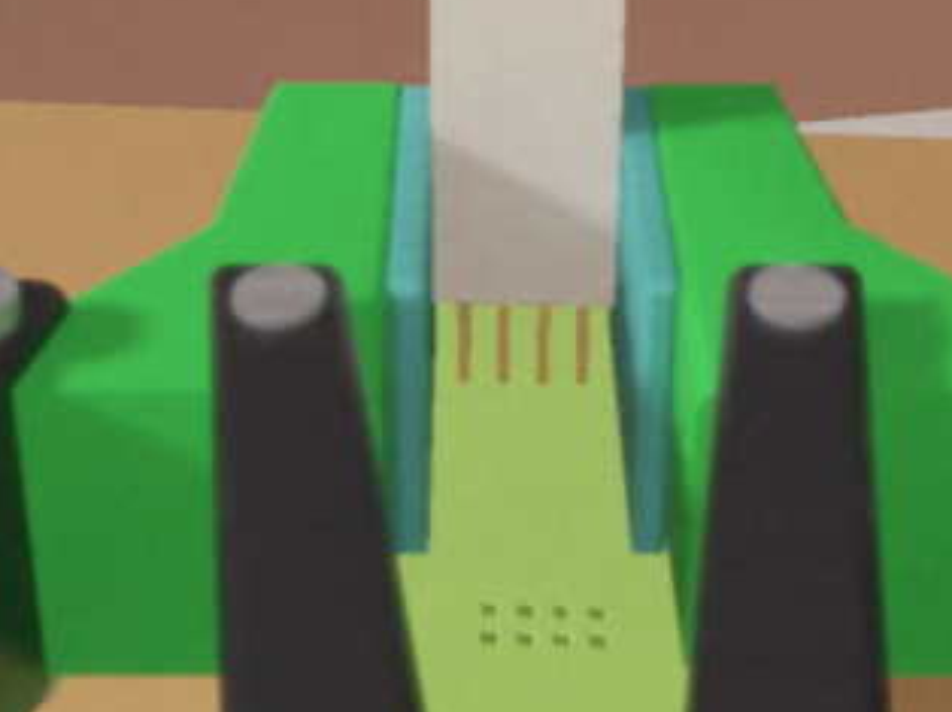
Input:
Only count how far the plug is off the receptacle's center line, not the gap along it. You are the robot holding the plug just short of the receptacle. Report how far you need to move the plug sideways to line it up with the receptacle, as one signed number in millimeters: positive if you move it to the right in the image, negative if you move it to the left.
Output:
+2.6 mm
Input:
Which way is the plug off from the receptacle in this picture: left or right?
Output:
left
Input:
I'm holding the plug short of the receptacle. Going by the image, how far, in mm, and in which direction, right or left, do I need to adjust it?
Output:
2.6 mm, right
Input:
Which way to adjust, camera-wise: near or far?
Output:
Far.
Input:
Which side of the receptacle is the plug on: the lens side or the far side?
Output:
the lens side
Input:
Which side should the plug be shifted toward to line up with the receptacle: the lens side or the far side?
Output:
the far side
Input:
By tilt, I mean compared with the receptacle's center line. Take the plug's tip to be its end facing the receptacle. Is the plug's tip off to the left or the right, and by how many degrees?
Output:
The right, 2°
